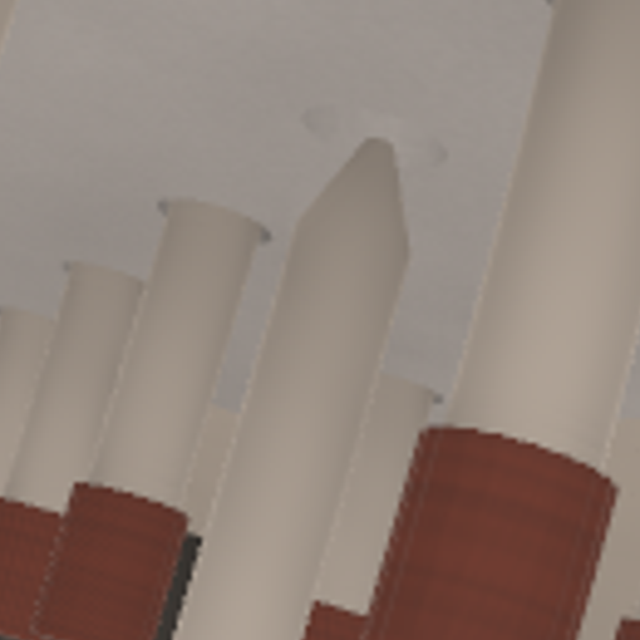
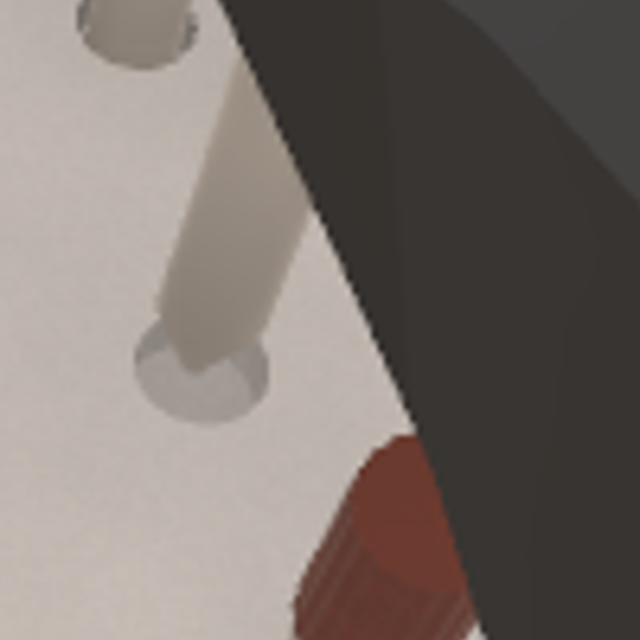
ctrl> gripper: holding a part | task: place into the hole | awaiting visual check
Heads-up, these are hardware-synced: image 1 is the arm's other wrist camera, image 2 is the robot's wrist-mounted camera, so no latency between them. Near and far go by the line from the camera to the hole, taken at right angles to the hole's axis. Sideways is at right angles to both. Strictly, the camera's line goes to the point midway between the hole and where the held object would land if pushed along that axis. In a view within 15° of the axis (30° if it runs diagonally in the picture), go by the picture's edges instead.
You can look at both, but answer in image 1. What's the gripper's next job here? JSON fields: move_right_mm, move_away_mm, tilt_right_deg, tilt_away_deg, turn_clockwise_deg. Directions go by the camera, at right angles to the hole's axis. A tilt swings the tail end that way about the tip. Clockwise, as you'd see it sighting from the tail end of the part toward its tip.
{"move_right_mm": -0.5, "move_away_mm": -0.6, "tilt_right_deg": 0, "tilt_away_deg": 0, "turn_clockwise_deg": 0}
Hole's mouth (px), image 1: [374, 137]
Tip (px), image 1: [380, 143]
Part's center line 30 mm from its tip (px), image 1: [262, 555]
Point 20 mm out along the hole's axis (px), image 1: [297, 407]
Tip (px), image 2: [193, 362]
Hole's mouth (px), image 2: [202, 367]
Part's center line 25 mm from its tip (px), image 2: [266, 160]
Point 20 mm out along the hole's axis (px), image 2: [260, 209]
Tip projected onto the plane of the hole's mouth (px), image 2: [192, 363]
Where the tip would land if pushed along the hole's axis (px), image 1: [380, 141]
